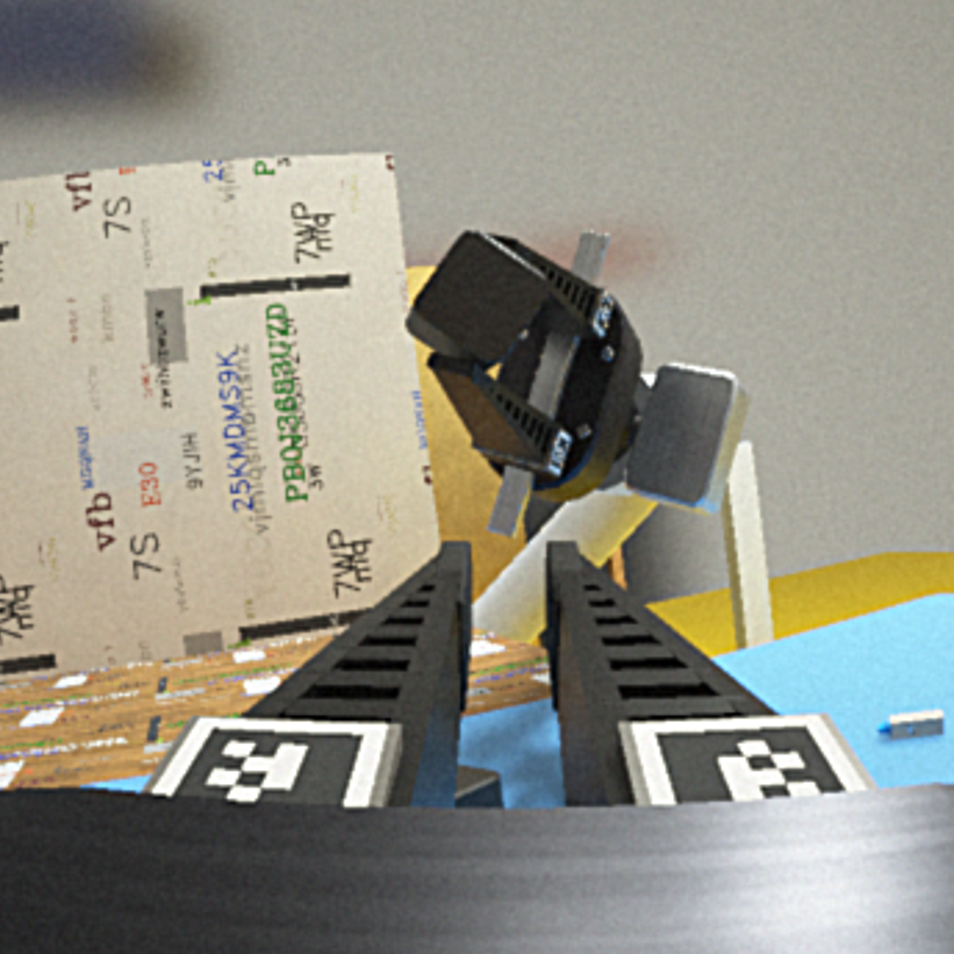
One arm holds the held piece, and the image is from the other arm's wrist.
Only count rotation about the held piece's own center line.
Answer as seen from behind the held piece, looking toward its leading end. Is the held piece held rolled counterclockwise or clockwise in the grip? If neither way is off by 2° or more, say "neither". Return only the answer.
Counterclockwise
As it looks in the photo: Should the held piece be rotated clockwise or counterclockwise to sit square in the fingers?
Counterclockwise
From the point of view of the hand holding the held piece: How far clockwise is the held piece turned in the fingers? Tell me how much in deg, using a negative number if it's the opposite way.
-15.7
